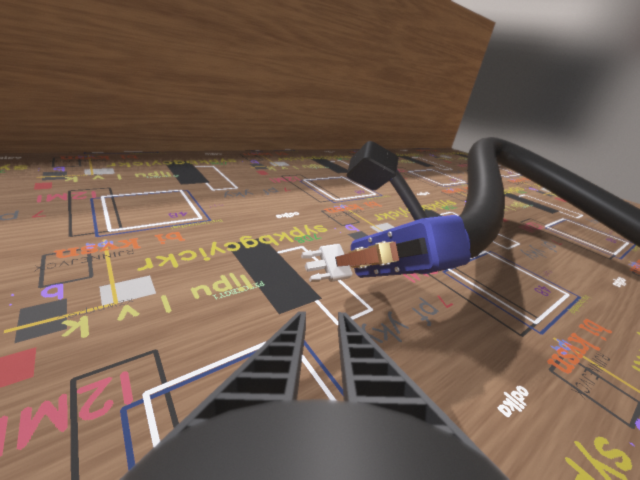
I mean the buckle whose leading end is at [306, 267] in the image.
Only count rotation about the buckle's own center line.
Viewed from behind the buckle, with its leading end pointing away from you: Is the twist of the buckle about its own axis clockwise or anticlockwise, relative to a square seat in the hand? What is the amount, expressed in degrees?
Clockwise, 25 degrees
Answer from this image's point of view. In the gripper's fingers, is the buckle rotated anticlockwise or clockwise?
Anticlockwise
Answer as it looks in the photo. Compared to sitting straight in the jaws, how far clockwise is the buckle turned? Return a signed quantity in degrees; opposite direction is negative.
-25
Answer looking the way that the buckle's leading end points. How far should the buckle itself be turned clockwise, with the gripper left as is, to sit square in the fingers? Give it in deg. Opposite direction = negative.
-25
